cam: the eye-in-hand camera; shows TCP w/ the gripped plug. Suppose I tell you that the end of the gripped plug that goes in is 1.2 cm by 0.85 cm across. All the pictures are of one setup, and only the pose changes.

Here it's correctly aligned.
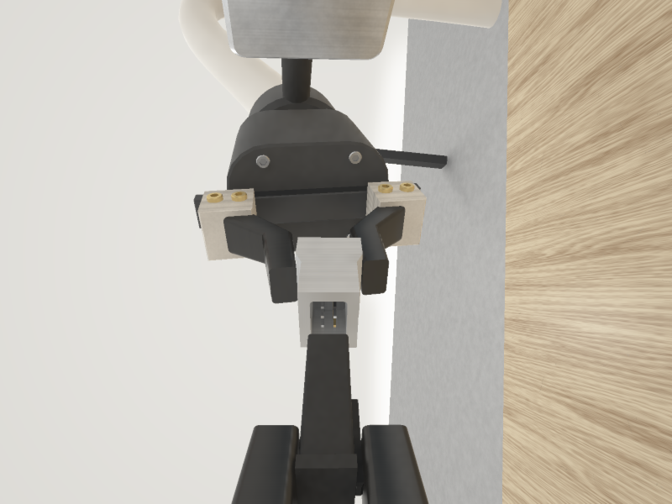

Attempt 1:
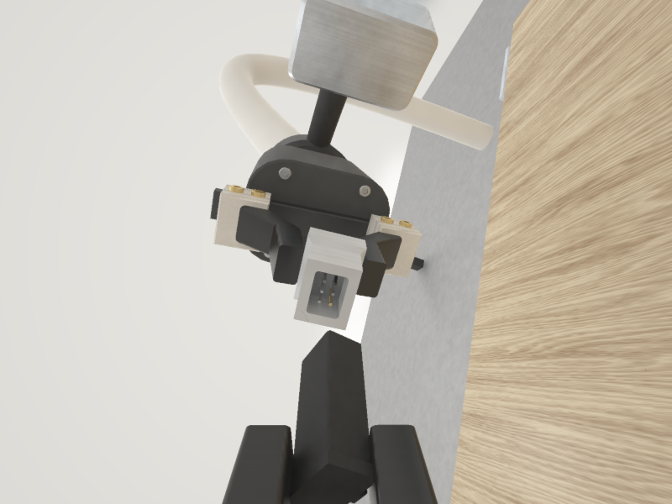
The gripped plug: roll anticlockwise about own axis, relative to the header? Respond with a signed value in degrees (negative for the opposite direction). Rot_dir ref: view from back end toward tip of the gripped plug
-18.1
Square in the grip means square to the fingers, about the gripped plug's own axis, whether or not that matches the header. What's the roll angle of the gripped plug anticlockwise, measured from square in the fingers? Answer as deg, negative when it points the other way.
-31.1
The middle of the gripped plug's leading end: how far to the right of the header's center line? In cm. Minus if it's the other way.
0.19
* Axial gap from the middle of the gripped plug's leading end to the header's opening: 1.76 cm

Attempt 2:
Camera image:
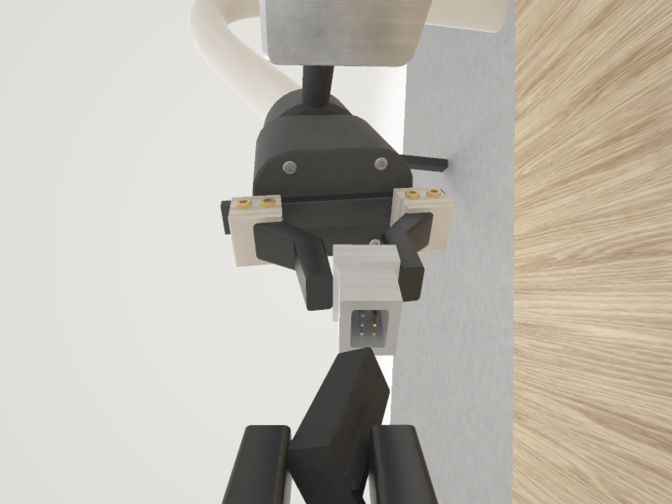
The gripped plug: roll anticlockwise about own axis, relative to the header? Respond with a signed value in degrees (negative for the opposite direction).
27.0
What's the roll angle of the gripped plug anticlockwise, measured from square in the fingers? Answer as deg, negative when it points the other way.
25.0
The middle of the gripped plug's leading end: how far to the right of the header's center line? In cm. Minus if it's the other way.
-0.22
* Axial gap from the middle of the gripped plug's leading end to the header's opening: 1.00 cm

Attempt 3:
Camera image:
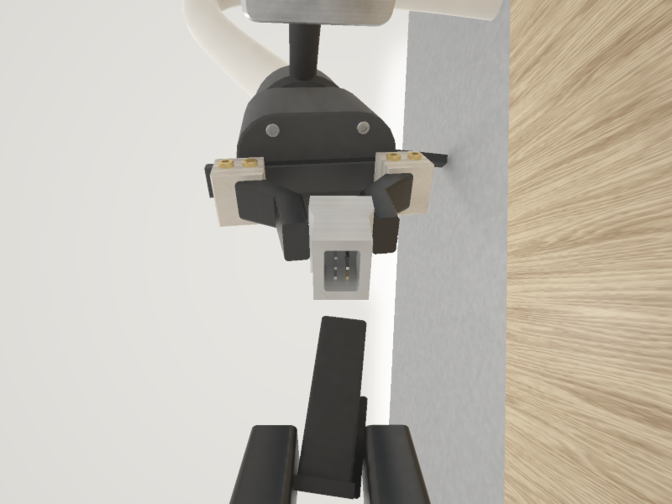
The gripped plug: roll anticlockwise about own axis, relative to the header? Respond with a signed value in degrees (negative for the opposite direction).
-0.9
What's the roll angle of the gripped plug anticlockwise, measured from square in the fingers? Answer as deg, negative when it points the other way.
0.7
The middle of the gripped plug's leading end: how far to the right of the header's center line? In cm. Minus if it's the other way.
0.00
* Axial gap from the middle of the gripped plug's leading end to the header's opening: 1.97 cm

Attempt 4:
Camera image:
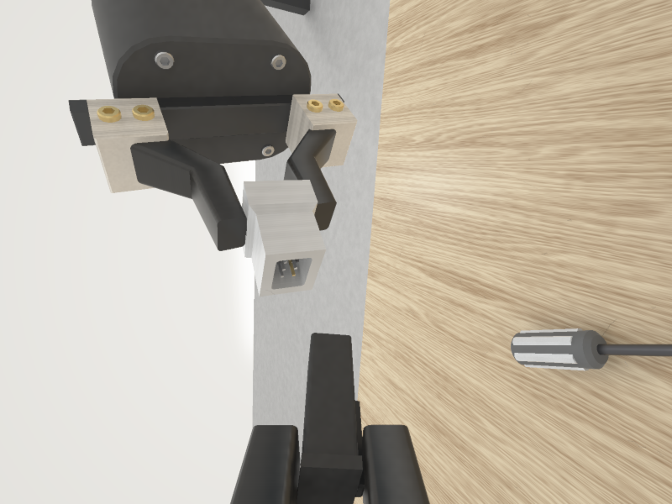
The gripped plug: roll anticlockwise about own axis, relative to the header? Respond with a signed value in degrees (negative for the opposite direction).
4.6
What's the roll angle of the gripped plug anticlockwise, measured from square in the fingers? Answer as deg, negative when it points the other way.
-5.5
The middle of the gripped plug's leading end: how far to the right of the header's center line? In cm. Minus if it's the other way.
0.33
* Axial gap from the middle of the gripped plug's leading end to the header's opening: 2.13 cm

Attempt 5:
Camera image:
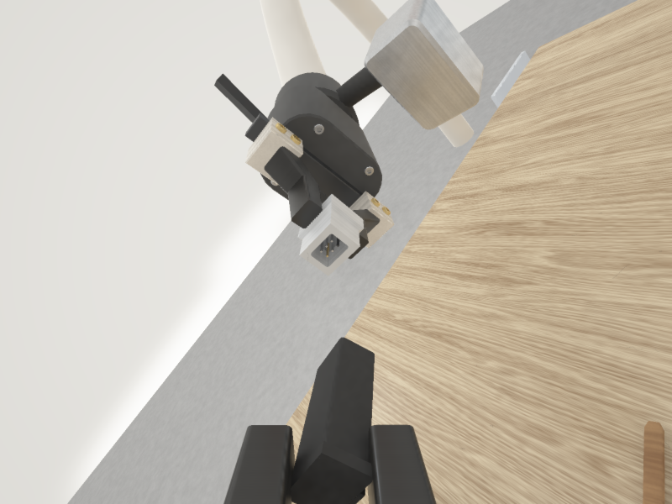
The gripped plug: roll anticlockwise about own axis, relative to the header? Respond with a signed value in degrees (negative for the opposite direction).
12.8
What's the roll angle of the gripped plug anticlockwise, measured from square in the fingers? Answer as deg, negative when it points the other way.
-28.3
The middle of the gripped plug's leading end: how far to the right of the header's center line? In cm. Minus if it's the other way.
0.54
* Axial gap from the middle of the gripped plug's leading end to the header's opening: 5.97 cm

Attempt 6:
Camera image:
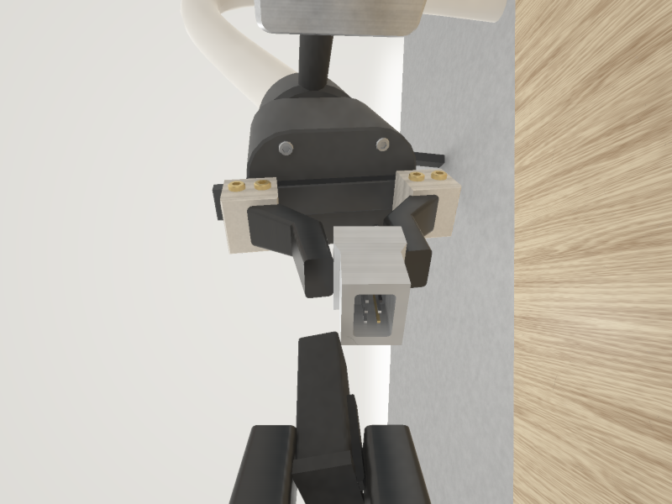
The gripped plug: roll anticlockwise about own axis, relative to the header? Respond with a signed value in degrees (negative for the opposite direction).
11.4
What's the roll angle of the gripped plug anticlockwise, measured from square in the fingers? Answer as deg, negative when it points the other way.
11.4
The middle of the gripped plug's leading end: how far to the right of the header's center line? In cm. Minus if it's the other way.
-1.15
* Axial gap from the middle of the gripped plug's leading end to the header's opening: 0.44 cm

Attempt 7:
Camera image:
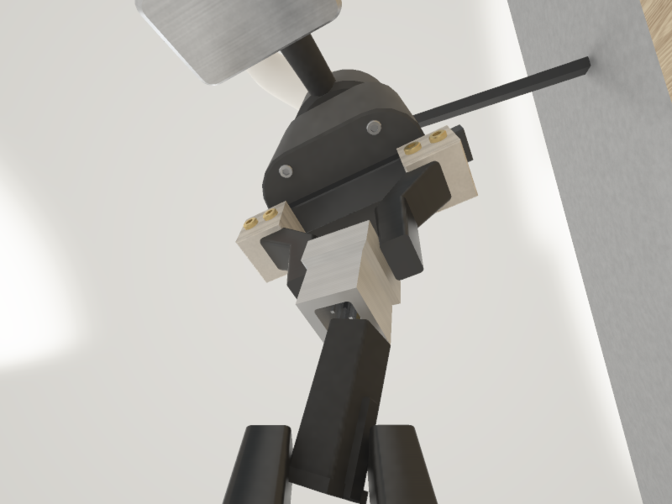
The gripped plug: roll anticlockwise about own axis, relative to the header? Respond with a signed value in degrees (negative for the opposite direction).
-2.2
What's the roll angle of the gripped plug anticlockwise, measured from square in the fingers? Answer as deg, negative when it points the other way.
29.8
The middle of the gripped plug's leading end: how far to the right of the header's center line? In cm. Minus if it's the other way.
0.38
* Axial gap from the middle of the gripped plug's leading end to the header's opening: 0.39 cm
